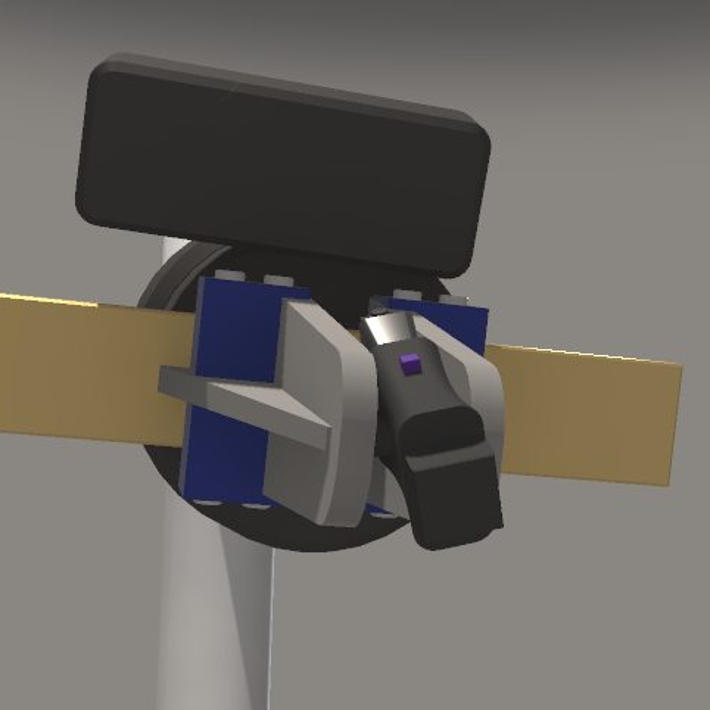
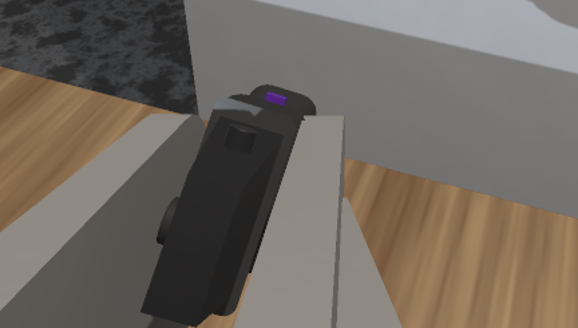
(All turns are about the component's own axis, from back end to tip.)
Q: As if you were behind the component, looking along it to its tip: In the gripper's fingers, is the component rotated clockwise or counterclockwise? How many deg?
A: Clockwise, 17°

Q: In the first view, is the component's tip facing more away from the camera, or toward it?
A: Toward

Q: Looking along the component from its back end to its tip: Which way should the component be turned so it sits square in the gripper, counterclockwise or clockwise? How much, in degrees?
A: Counterclockwise, 17°
